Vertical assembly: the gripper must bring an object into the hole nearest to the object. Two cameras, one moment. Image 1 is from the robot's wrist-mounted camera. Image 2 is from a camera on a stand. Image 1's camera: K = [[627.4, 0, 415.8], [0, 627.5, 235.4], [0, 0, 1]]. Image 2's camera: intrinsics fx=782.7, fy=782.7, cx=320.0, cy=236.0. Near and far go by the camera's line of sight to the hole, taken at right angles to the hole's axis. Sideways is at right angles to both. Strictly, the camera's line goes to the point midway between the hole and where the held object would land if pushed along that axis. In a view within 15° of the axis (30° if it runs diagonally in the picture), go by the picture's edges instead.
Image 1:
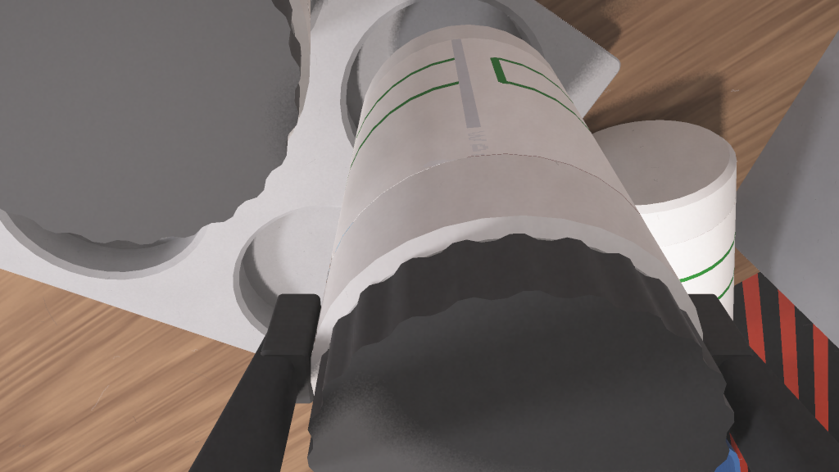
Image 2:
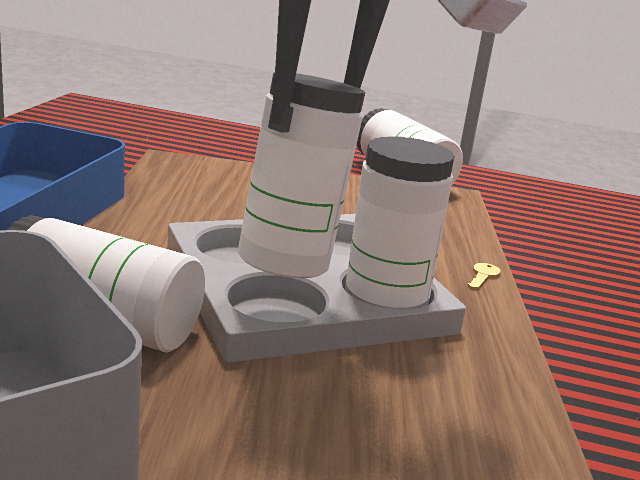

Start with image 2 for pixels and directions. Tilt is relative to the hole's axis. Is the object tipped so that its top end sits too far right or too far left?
right
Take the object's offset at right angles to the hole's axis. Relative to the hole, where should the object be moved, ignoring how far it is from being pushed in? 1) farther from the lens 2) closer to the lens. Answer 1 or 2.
1
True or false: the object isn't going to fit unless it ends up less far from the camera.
False
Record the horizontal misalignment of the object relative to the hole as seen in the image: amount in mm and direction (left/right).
1.4 mm right
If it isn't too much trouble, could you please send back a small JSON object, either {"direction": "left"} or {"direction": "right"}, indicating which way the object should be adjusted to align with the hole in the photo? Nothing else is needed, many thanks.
{"direction": "left"}
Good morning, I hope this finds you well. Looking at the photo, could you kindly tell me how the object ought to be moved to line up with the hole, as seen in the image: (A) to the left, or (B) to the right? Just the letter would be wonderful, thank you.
A
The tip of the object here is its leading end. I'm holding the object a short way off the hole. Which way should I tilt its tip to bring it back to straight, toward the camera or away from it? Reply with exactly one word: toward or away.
away
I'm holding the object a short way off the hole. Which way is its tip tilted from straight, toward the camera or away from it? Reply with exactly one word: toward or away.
toward
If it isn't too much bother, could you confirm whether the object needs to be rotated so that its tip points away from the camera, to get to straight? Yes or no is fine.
Yes
